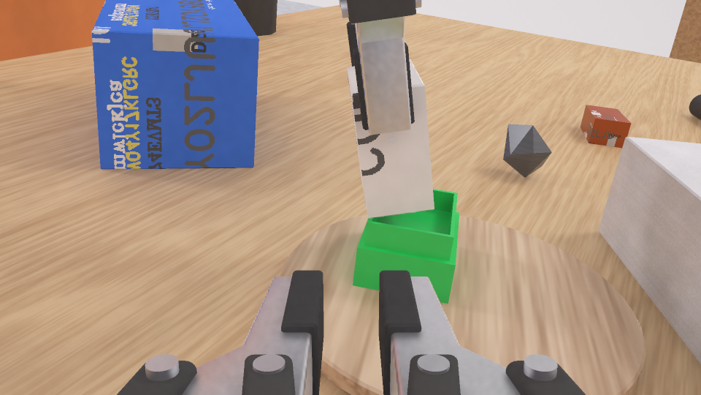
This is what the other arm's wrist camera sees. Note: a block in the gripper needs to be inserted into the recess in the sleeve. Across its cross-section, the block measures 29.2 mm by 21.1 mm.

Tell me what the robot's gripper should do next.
Tilt the block's top 12° right and 4° farther from the camera, pivoting on its bottom. Twist it 14° clockwise, as seen from its top. Move the block 7.1 mm right. Then guide it straight in.
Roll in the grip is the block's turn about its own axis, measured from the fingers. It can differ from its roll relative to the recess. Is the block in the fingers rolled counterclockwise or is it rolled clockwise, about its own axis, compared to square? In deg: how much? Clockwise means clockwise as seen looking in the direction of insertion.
0°
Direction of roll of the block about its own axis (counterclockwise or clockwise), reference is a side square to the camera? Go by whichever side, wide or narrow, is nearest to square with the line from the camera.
Counterclockwise
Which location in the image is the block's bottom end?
(395, 194)
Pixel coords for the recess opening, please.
(415, 206)
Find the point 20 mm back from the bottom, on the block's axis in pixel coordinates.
(389, 139)
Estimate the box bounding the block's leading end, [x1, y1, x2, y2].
[363, 172, 432, 218]
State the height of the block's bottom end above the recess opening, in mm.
2.9 mm
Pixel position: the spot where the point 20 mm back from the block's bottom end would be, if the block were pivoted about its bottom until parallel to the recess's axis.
(403, 138)
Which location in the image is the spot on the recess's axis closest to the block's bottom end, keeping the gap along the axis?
(416, 198)
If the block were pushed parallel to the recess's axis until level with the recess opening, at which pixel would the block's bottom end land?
(394, 202)
